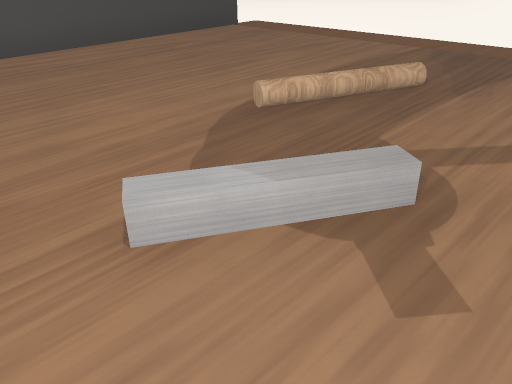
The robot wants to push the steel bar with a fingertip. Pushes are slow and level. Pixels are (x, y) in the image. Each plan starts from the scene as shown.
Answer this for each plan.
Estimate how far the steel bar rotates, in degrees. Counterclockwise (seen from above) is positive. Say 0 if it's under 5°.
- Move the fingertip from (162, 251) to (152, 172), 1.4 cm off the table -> -37
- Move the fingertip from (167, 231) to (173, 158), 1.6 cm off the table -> -44
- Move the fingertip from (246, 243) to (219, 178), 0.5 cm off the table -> -46
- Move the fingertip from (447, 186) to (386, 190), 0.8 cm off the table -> 0
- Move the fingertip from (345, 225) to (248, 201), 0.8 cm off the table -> -14
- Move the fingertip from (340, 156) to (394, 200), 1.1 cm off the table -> -31
